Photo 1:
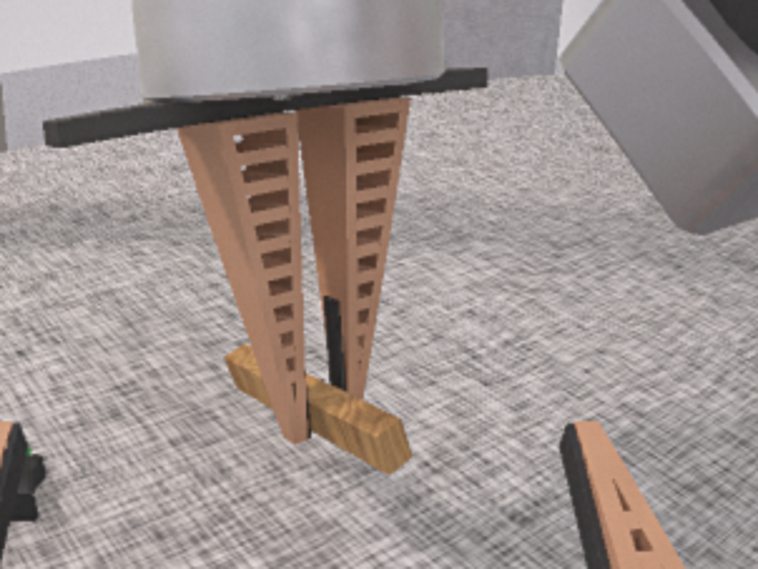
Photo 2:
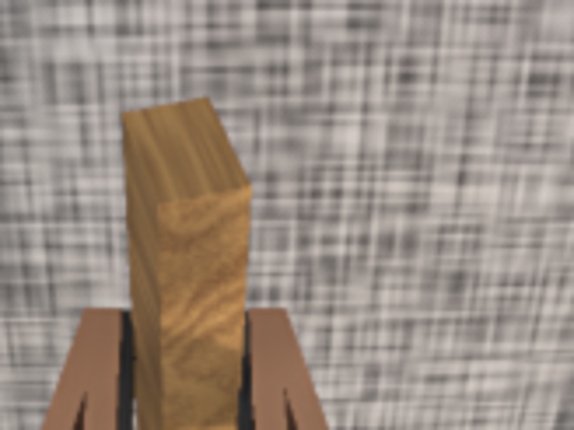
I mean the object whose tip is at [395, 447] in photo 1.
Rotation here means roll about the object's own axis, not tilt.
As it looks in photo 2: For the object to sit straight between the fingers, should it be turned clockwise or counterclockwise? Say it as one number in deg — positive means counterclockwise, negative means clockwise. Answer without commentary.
-17
